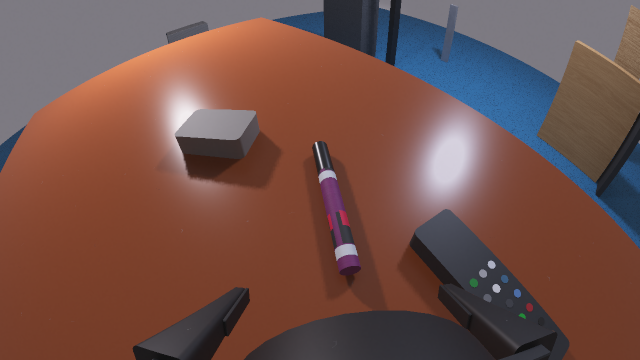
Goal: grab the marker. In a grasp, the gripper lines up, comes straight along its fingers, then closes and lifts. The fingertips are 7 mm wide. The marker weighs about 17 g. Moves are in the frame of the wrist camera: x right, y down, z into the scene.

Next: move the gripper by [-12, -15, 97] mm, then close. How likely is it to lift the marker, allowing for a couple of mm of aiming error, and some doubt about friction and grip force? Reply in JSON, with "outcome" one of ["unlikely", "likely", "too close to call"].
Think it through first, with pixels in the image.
Open fingertips: [264, 226] and [374, 226]
Their height above the table: 11 mm
Way in: clear.
The fingers overlap it by 10 mm from their tips.
Width at the pads: 15 mm
Once gripped, the pads press on it about 10° from head-on.
Weight: about 17 g
Center of mass: [332, 197]
The pads can hold that.
Answer: {"outcome": "likely"}
